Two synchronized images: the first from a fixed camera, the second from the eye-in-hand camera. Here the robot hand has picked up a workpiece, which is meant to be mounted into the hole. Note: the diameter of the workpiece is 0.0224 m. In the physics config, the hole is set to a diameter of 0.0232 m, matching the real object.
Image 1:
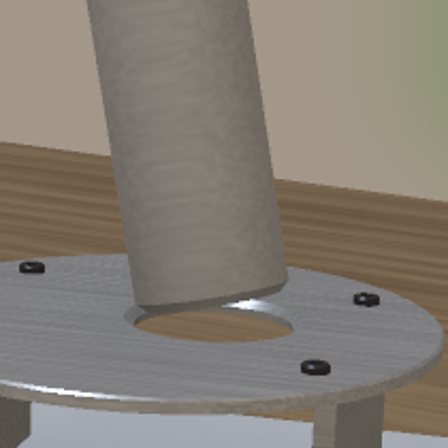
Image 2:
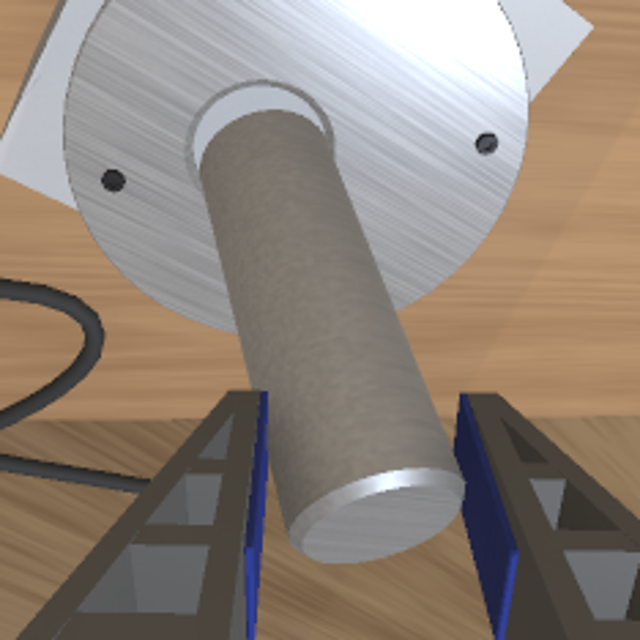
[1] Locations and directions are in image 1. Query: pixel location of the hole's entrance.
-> (214, 318)
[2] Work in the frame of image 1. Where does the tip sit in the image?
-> (213, 300)
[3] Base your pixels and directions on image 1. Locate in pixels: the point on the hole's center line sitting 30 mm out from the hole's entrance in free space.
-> (223, 109)
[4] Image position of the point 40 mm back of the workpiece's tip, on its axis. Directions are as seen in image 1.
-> (169, 18)
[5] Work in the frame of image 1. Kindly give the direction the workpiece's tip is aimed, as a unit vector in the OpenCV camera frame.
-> [0.16, 0.97, 0.20]
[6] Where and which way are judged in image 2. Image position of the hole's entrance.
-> (260, 153)
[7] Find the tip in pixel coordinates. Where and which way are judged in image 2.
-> (263, 160)
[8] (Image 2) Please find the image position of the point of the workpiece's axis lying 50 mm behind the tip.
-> (340, 399)
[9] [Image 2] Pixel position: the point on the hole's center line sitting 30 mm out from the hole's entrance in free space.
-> (276, 248)
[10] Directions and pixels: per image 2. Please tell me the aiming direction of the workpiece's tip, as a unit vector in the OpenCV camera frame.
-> [-0.23, -0.77, 0.60]
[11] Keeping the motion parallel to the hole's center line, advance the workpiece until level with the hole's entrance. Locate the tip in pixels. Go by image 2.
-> (262, 153)
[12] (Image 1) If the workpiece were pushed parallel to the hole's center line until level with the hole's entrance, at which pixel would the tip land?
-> (212, 318)
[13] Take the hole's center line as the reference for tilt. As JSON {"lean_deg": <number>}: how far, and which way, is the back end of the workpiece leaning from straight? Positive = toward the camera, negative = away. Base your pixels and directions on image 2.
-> {"lean_deg": -13}
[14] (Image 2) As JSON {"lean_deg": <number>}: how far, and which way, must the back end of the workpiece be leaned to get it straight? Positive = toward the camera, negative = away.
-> {"lean_deg": 13}
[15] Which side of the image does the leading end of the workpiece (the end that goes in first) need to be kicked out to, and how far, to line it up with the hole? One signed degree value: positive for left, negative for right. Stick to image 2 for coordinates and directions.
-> -6°
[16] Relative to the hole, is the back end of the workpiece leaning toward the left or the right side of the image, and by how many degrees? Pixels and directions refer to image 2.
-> Toward the right side, 6 degrees
